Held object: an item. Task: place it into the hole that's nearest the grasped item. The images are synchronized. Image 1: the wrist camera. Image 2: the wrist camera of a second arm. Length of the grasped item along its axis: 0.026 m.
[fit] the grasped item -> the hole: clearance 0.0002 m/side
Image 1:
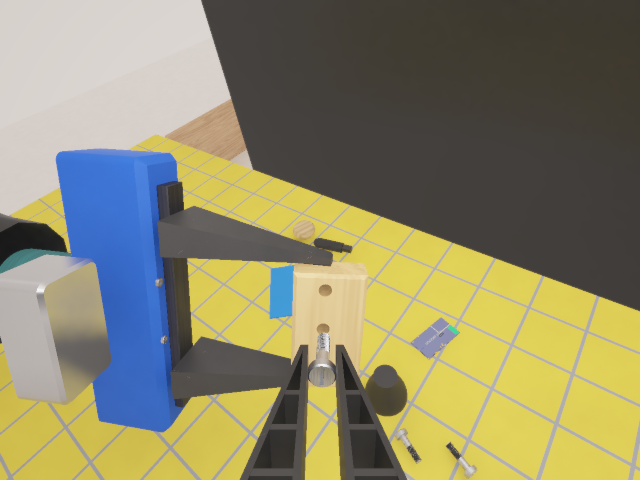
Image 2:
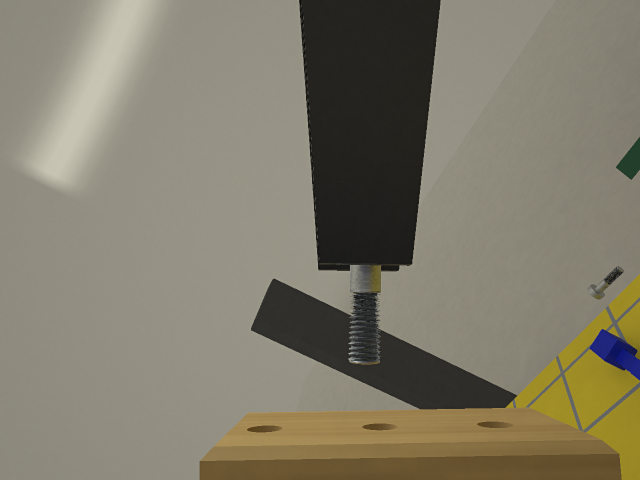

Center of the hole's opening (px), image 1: (323, 329)
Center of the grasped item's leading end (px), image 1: (323, 337)
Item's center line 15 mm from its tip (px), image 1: (322, 358)
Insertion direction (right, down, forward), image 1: [-0.02, -0.30, 0.95]
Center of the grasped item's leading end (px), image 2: (364, 362)
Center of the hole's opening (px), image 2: (379, 426)
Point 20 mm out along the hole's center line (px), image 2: (376, 315)
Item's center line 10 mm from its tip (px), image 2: (365, 307)
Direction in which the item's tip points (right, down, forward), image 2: [-0.02, 1.00, -0.09]
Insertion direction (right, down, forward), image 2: [0.02, 0.99, -0.15]
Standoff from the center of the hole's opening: 0.0115 m
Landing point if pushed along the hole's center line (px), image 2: (366, 427)
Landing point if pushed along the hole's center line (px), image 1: (323, 324)

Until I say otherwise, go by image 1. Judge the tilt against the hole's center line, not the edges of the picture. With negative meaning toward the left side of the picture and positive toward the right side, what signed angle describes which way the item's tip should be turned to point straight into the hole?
-4°

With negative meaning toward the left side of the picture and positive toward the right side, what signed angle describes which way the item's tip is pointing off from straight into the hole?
+4°

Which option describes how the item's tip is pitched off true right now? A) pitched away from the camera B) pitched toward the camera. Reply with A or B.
B

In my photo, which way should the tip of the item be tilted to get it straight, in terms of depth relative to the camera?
Away from the camera

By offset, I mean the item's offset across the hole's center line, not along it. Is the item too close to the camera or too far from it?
Too close
